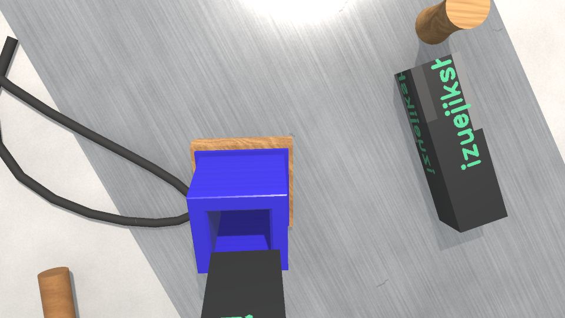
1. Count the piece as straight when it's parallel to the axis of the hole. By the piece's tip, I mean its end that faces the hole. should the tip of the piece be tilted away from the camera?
no

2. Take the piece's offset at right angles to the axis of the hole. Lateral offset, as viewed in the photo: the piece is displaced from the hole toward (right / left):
Right

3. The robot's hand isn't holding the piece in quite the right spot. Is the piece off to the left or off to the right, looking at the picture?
It's off to the right.

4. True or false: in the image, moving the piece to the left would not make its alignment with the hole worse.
True
